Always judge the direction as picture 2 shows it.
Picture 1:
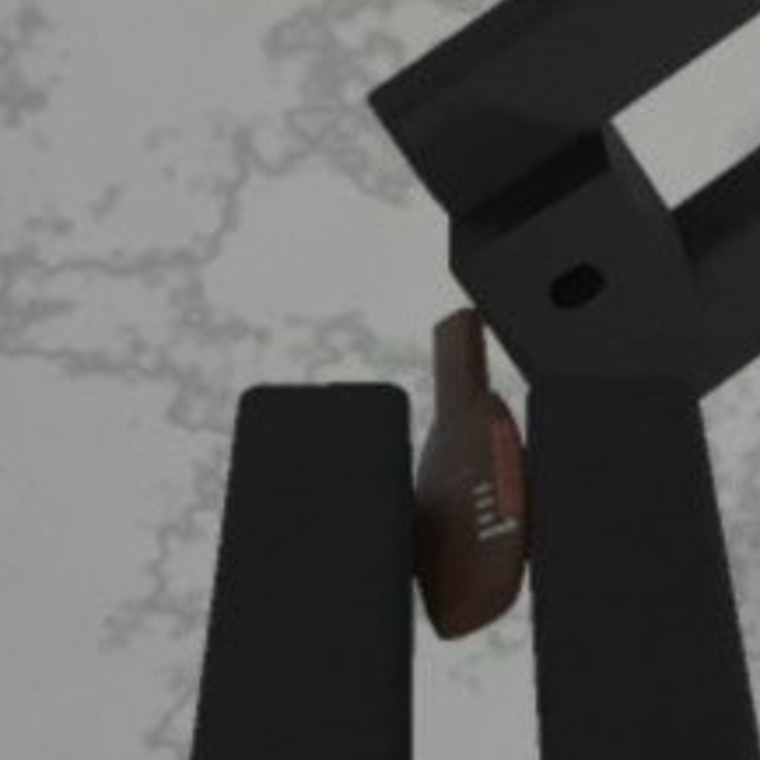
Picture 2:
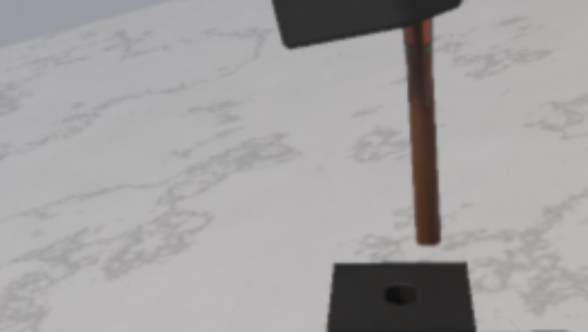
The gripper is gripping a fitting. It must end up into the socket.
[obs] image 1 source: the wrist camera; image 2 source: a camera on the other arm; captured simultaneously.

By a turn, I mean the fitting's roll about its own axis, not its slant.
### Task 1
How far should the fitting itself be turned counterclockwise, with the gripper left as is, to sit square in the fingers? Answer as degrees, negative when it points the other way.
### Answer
-31
